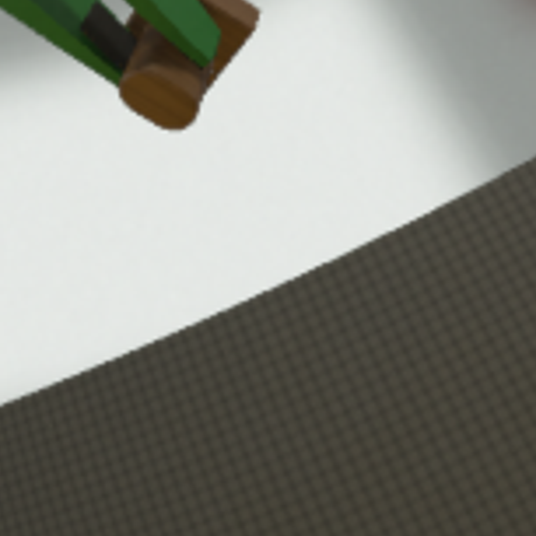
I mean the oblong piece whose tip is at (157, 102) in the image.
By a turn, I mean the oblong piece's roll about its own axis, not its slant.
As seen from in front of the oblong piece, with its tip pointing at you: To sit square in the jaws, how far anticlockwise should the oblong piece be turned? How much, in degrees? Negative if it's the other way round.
-15
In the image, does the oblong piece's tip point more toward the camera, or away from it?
toward
